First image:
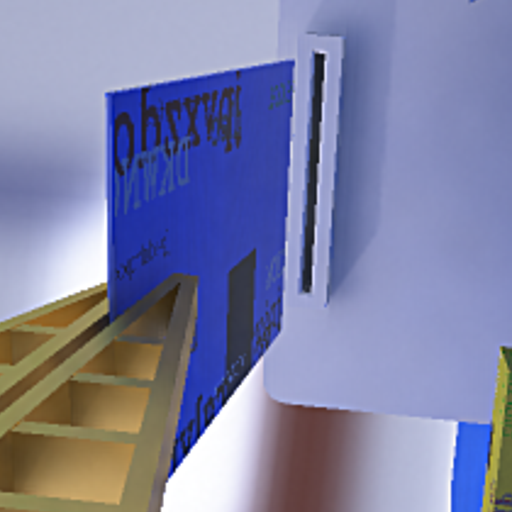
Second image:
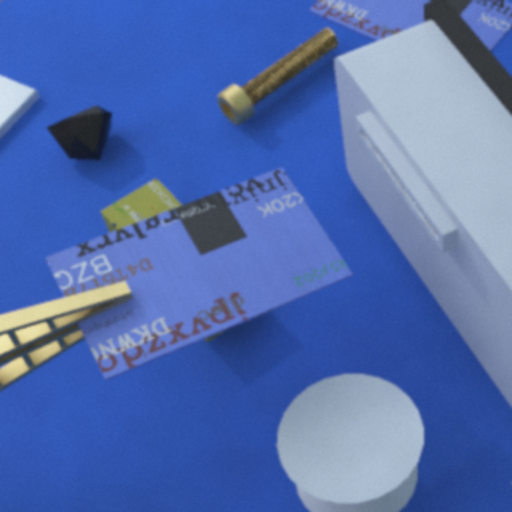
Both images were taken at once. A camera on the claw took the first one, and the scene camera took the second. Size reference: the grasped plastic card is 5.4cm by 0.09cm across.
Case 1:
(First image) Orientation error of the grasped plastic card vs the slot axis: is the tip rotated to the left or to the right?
right
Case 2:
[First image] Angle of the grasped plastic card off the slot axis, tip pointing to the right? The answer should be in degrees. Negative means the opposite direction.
3
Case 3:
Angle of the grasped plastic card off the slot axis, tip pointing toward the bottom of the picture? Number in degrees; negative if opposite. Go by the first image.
0
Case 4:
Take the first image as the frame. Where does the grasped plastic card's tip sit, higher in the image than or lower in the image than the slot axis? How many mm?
higher, 0.5 mm
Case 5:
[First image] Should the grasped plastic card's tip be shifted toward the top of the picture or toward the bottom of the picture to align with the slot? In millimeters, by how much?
down, 0.5 mm
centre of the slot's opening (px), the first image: (312, 177)
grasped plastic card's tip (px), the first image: (285, 200)
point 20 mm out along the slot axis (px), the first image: (297, 192)
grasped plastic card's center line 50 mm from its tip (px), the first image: (209, 261)
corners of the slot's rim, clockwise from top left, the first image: (314, 53), (324, 54), (310, 292), (301, 291)
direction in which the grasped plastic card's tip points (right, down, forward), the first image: [0.09, -0.31, 0.95]
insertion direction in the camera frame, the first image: [0.04, -0.31, 0.95]
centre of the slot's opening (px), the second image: (398, 183)
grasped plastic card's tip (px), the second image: (316, 219)
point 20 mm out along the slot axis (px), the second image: (347, 205)
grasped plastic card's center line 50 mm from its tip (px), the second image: (180, 274)
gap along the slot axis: 32.3 mm
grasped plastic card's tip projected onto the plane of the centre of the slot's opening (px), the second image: (398, 183)
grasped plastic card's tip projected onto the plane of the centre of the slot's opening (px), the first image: (311, 175)
